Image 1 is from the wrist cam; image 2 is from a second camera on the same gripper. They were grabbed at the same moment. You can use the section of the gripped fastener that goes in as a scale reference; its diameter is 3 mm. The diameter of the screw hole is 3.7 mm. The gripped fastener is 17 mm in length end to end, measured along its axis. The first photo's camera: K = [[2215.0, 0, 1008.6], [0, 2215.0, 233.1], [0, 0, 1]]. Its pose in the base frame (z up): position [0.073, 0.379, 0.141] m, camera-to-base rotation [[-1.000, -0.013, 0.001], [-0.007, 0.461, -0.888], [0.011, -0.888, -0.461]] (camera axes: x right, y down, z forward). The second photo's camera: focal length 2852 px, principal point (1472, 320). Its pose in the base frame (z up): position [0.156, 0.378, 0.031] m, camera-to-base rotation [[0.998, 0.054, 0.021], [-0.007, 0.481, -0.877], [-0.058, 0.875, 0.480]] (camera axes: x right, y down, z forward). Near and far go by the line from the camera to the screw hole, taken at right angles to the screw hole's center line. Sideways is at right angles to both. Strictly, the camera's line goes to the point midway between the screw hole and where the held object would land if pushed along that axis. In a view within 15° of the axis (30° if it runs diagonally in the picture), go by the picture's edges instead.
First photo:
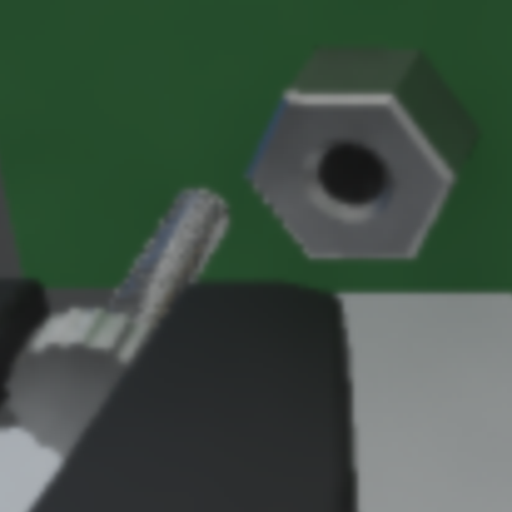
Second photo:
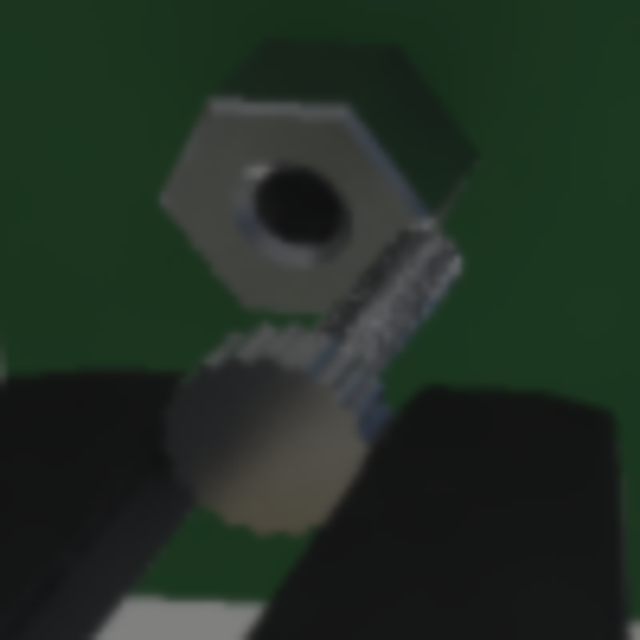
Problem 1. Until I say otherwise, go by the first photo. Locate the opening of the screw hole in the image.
(348, 180)
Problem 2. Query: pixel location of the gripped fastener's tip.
(202, 212)
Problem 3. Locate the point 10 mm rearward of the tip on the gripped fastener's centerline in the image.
(137, 318)
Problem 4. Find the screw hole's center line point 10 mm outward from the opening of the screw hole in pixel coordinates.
(294, 267)
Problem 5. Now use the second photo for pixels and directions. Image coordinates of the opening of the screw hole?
(292, 214)
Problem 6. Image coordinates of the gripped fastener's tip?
(426, 258)
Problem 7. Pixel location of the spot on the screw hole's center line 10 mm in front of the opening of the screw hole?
(197, 330)
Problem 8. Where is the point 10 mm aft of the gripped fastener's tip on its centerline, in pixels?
(338, 361)
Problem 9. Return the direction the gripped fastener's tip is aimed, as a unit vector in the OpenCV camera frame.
[0.00, -0.41, 0.91]
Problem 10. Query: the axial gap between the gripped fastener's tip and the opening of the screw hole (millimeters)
3.5
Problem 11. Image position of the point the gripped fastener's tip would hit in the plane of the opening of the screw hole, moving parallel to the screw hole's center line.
(454, 219)
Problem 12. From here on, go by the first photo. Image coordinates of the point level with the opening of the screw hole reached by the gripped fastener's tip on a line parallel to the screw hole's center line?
(224, 182)
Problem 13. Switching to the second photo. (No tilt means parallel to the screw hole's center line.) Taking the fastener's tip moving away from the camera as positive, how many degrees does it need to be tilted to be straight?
-4°
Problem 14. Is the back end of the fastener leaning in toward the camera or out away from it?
toward
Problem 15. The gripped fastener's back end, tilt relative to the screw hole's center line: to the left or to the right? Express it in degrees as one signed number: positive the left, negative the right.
3
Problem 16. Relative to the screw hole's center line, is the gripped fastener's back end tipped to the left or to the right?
left
